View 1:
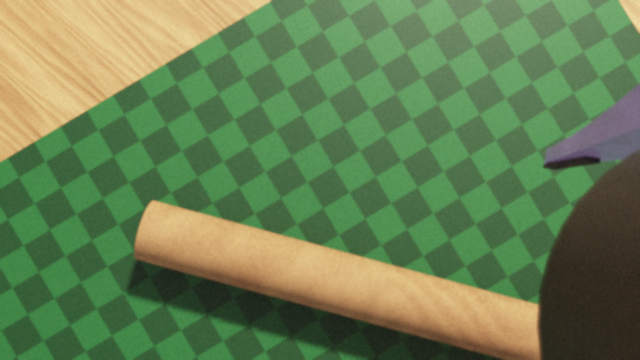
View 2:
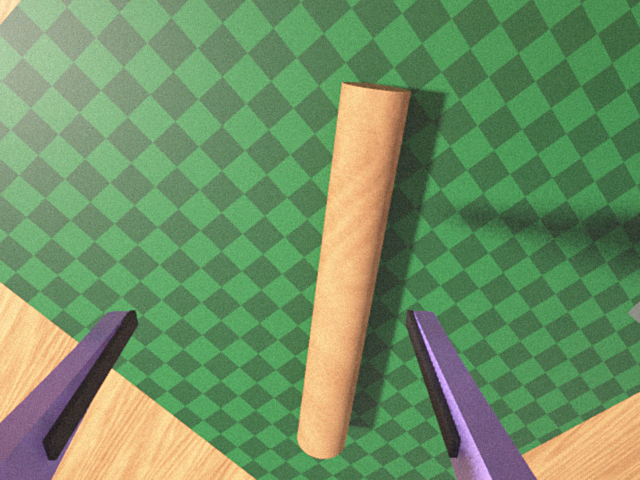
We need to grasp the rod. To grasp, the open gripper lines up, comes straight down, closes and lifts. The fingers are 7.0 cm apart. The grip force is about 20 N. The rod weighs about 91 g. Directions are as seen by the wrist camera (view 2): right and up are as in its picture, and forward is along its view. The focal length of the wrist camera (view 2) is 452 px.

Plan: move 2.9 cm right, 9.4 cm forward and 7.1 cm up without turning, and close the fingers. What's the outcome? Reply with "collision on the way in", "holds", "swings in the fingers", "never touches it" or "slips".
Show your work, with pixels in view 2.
Open fingertips: [281, 131] and [430, 132]
Their height above the table: 0.9 cm
Way in: clear.
The fingers overlap it by 2.1 cm from their tips.
Width at the pads: 3.0 cm
Once gripped, the pads press on it about 5° from head-on.
Weight: about 91 g
Center of mass: [344, 293], 8.4 cm horizontally from the middle of where it's gripped
The pads can hold that.
Answer: holds
